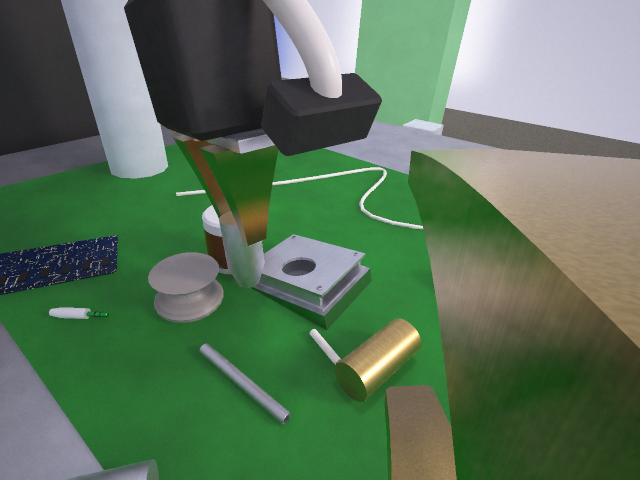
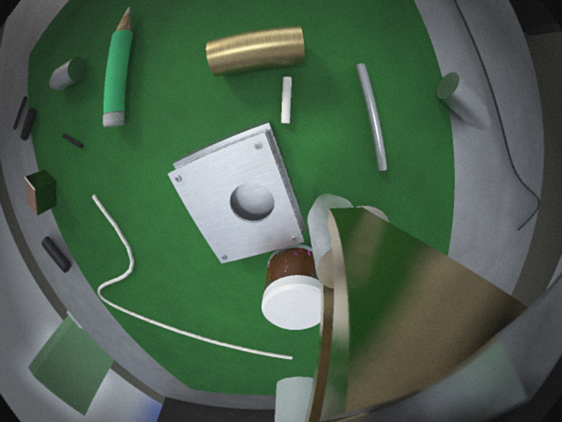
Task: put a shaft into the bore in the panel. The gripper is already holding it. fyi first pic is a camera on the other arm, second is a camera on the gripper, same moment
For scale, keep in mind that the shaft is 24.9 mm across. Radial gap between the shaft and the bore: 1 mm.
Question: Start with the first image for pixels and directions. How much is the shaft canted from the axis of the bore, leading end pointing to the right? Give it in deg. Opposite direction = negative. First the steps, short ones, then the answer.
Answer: Leading end at [248, 281]
30 mm back along its center line: [243, 244]
If it were straight, that would be at [241, 244]
The difference has a component of 1.9 px to the right
At about 1.54 px/mm, that's 1.9 / 1.54 = 1.2 mm
Its tail end leans asin(1.2 / 30) = 2° that way, so its leading end points to the left
Answer: -2
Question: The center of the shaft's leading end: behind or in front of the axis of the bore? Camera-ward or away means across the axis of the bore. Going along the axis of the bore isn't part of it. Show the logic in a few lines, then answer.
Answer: The first image: leading end at [248, 281], bore at [298, 266]
The second image: leading end at [326, 205], bore at [251, 203]
Let g be the gap along the axis, d the offset away from the first image's camera, and s the offset to the right in the first image
s ≈ -37.9 mm
In the first image it looks -6.6 mm out along the axis: 0.85 g + 0.53 d + 0.04 s = -6.6
In the second image it looks -8.3 mm out along the axis: 0.48 g + 0.86 d - 0.15 s = -8.3
Solving: g = 6.4 mm, d = -19.8 mm
Answer: In front
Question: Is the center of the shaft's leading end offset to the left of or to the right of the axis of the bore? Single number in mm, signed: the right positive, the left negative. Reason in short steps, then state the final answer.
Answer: Leading end at [248, 281], bore at [298, 266]
Gap along the axis ≈ 6.8 mm
Pushed straight in, it lands at [250, 289]
Its miss has a component of 51.2 px to the left
Scale that way ≈ 1.35 px/mm
Offset = 51.2 / 1.35 = 37.9 mm
Answer: -37.9
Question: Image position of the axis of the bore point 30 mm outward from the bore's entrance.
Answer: [294, 232]
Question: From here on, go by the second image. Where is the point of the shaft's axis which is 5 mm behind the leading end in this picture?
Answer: [328, 209]
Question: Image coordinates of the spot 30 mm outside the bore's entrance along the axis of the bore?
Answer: [245, 233]
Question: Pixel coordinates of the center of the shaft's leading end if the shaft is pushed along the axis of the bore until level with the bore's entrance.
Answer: [324, 200]
